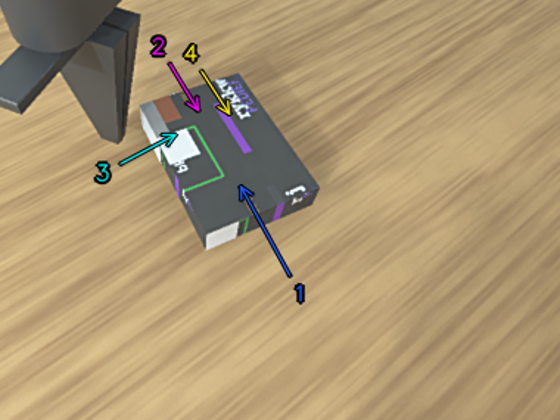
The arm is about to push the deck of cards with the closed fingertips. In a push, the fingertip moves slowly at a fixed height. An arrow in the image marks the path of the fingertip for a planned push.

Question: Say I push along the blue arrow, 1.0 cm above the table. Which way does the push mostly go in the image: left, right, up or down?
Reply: up

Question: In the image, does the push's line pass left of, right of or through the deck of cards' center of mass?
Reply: Through it

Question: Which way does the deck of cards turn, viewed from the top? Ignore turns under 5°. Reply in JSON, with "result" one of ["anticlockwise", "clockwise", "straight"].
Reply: {"result": "straight"}
